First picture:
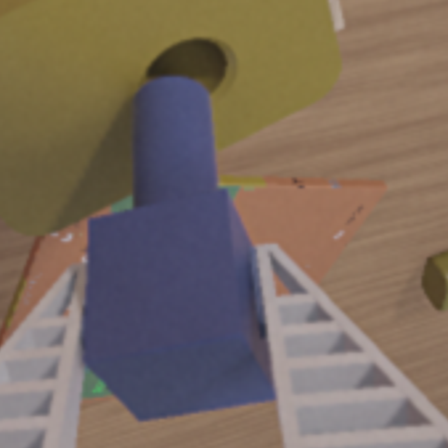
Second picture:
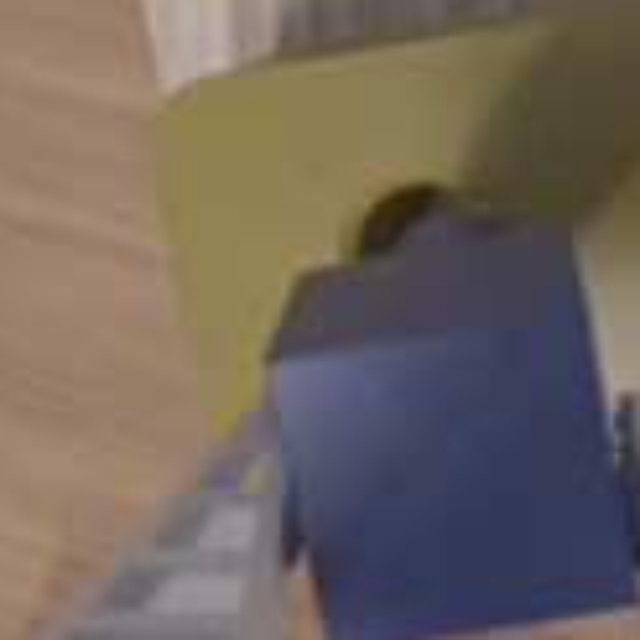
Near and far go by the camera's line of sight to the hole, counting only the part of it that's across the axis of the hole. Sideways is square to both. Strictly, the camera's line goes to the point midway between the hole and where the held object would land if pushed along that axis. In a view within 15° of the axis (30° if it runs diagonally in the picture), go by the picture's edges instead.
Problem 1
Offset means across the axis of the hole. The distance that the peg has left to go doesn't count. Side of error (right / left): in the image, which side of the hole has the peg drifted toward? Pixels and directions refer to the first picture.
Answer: Left
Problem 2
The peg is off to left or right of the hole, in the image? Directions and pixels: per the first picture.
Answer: Left
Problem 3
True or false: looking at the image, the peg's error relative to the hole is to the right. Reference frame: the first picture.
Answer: False
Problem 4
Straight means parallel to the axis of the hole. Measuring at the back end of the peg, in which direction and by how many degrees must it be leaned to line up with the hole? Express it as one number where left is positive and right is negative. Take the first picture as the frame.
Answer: -17°
